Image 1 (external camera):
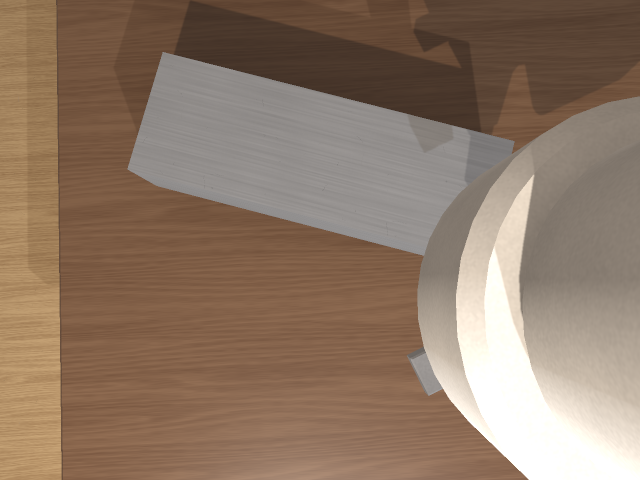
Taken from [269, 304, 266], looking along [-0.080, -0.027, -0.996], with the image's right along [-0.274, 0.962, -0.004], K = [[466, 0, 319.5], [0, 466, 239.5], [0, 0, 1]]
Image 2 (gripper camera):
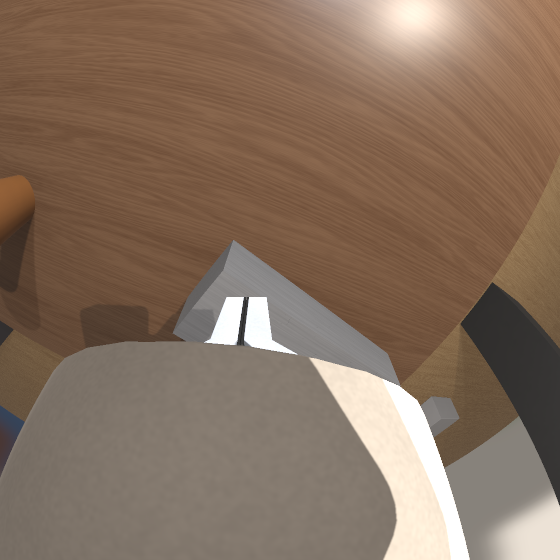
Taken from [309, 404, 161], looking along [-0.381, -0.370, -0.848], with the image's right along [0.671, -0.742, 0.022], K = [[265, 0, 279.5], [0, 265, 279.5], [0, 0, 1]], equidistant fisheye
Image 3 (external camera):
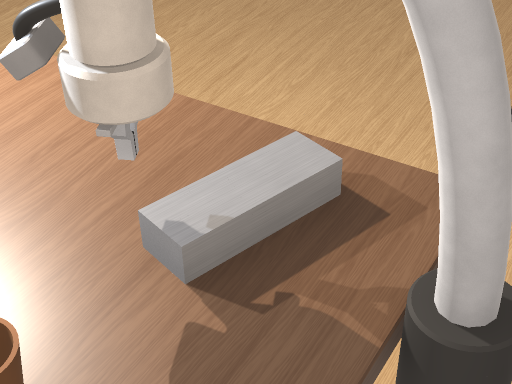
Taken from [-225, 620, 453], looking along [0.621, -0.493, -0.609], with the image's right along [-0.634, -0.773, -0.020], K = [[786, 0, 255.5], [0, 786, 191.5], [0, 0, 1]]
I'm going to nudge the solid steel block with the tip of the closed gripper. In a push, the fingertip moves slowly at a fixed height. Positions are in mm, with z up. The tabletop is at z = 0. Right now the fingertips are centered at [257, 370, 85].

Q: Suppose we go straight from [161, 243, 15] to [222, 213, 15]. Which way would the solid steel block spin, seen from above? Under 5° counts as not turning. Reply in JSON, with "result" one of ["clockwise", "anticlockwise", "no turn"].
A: {"result": "anticlockwise"}
